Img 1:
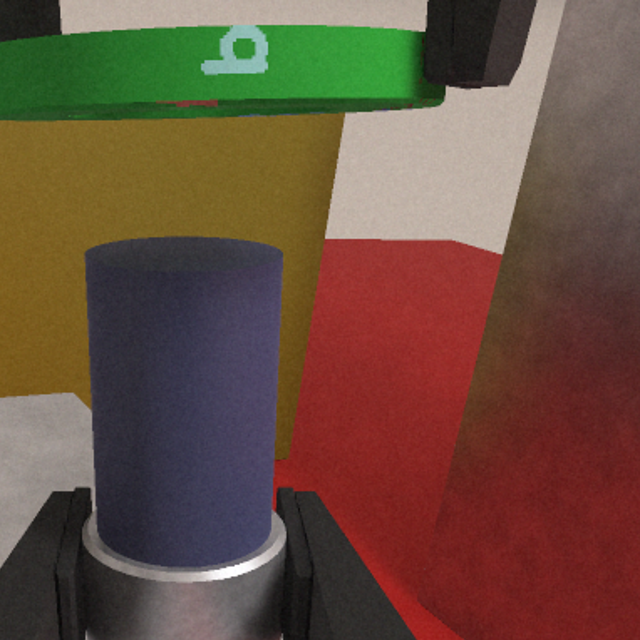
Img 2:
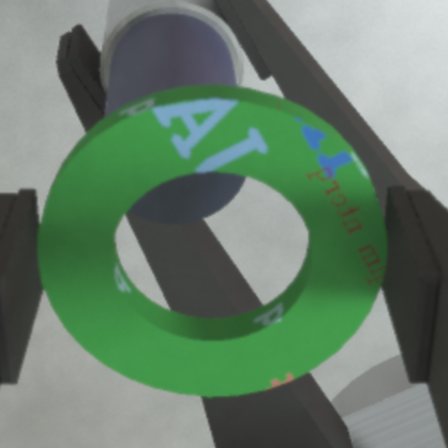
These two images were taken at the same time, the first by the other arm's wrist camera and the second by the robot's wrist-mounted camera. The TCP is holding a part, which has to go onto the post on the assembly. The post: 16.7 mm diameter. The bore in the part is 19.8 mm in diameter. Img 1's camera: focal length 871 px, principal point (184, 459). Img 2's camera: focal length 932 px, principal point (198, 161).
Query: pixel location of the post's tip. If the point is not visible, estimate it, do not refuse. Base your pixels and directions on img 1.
(184, 252)
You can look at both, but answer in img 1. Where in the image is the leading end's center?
(203, 113)
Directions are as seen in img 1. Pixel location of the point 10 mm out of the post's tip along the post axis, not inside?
(184, 125)
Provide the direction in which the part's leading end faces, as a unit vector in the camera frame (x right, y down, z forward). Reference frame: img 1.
[0.03, 0.94, 0.35]
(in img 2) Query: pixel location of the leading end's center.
(211, 239)
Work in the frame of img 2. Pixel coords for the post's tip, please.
(175, 160)
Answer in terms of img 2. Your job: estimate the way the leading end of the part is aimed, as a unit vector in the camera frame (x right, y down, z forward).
[0.01, -0.44, 0.90]
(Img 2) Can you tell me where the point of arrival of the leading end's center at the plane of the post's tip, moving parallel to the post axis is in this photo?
(206, 186)
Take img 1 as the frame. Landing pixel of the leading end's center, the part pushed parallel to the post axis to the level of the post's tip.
(202, 262)
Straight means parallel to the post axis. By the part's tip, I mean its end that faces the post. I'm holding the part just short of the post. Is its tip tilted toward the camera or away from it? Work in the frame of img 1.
Toward the camera.
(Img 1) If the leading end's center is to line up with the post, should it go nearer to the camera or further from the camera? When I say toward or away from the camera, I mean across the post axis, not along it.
further
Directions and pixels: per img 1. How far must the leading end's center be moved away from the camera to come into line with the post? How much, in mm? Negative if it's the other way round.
5
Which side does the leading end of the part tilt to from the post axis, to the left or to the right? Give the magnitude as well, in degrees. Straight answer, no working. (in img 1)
1 degree right
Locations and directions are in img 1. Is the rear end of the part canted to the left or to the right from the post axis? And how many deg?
1 degree left
